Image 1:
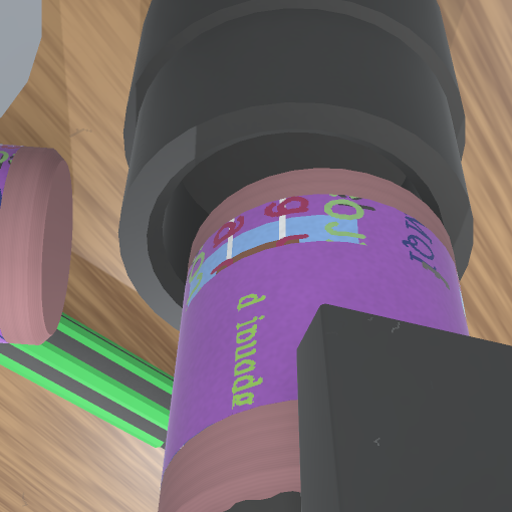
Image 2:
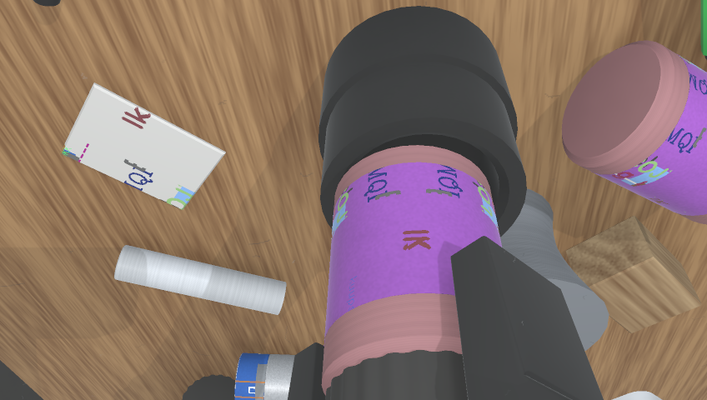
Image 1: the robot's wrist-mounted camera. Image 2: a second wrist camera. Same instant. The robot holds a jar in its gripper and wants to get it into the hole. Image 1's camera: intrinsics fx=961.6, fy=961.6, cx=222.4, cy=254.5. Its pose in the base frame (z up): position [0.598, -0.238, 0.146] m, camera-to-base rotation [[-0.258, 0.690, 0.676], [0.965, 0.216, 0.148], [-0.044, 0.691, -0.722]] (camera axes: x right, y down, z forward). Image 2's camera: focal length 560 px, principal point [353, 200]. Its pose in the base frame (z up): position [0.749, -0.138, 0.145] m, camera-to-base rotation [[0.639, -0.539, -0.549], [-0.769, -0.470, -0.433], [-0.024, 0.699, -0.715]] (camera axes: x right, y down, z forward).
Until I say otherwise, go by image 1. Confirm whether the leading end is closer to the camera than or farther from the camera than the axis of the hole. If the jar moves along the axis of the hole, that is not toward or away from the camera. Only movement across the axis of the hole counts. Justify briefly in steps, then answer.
Image 1: leading end at [319, 264], hole at [293, 248]
Image 2: leading end at [411, 198], hole at [422, 200]
Let g be the gap along the axis, d the offset away from image 1's camera, and s the offset to the right in image 1
s ≈ 3.5 mm
In image 1 it looks 2.2 mm out along the axis: 0.69 g + 0.73 d - 0.01 s = 2.2
In image 2 it looks -0.8 mm out along the axis: 0.7 g - 0.62 d - 0.34 s = -0.8
Solving: g = 1.8 mm, d = 1.4 mm
So: Farther
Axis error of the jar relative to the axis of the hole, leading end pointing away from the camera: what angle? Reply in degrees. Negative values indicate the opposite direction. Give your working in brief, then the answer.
If it were straight, the jar would be seen about 44° from end-on
It's seen about 42° from end-on
Its rear end leans 44 - 42 = 2° closer to the camera, so its leading end points farther from the camera
So: 2
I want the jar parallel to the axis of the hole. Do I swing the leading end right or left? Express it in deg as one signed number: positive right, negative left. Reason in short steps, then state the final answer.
Leading end at [319, 264]
10 mm back along its center line: [321, 315]
If it were straight, that would be at [321, 317]
The difference has a component of 0.7 px left
At about 7.64 px/mm, that's 0.7 / 7.64 = 0.1 mm
Its rear end leans asin(0.1 / 10) = 1° that way, so its leading end points right
So: -1
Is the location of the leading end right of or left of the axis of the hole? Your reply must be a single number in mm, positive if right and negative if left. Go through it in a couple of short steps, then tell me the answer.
Leading end at [319, 264], hole at [293, 248]
Gap along the axis ≈ 1.8 mm
Pushed straight in, it lands at [319, 255]
Its miss has a component of 25.2 px right
Scale that way ≈ 7.17 px/mm
Offset = 25.2 / 7.17 = 3.5 mm
So: 3.5
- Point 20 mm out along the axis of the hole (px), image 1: [295, 358]
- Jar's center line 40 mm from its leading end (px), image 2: [420, 352]
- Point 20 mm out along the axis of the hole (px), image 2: [427, 265]
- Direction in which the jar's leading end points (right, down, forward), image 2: [0.03, -0.72, 0.69]
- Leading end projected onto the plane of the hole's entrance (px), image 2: [411, 192]
